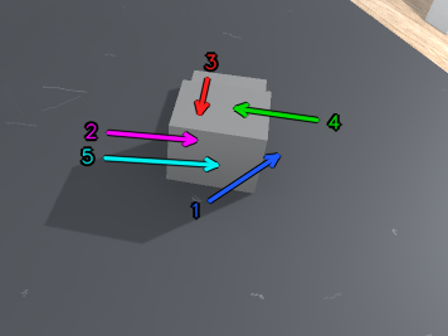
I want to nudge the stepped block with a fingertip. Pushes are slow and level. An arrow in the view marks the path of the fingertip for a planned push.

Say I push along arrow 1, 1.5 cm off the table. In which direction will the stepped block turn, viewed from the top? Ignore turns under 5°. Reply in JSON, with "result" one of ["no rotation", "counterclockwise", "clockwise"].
{"result": "counterclockwise"}
